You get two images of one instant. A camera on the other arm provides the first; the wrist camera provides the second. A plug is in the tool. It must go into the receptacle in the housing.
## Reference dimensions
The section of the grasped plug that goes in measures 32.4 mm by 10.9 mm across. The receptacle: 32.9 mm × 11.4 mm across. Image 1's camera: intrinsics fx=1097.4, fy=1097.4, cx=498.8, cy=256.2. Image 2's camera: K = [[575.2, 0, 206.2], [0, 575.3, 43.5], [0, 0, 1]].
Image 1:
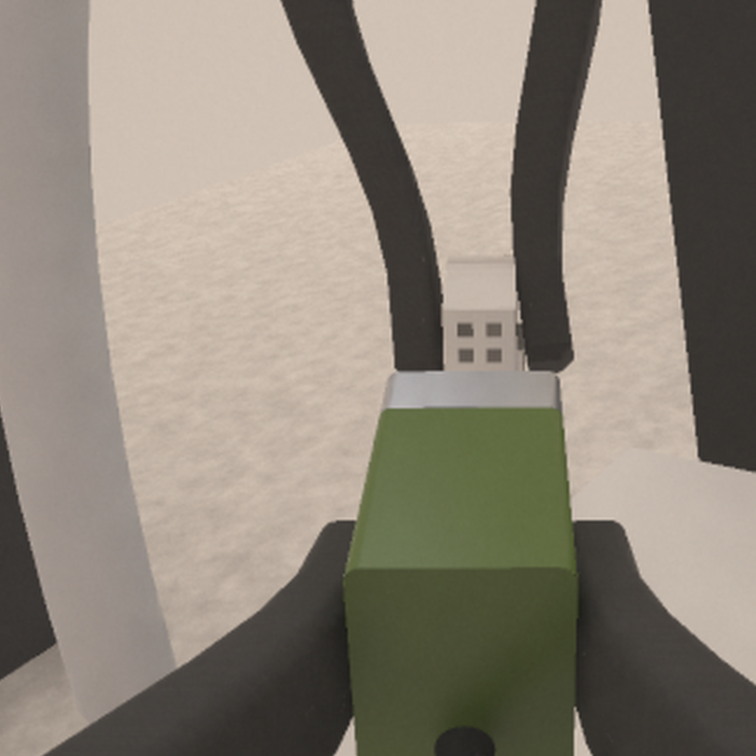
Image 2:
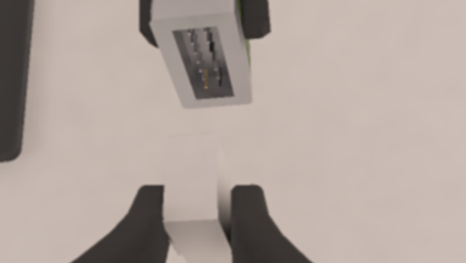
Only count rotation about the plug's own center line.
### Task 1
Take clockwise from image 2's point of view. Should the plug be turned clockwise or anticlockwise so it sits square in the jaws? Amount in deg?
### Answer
clockwise, 8 degrees
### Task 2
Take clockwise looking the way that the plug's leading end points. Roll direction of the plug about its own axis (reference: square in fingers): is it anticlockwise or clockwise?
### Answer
anticlockwise
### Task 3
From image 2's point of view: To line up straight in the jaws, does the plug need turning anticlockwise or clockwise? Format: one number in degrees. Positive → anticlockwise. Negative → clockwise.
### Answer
-8
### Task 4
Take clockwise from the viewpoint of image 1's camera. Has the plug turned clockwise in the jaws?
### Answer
yes
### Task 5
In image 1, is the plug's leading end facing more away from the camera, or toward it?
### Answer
toward
